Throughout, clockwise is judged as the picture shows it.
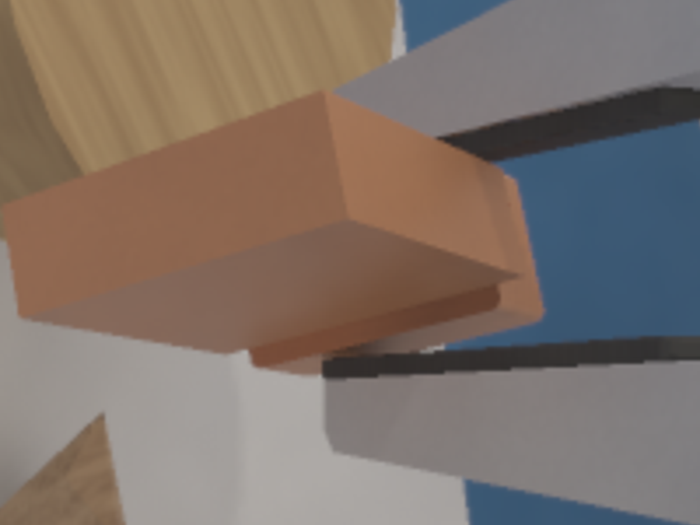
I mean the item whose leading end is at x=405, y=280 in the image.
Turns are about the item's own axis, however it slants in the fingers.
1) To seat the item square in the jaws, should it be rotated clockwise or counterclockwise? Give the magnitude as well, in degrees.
12° clockwise
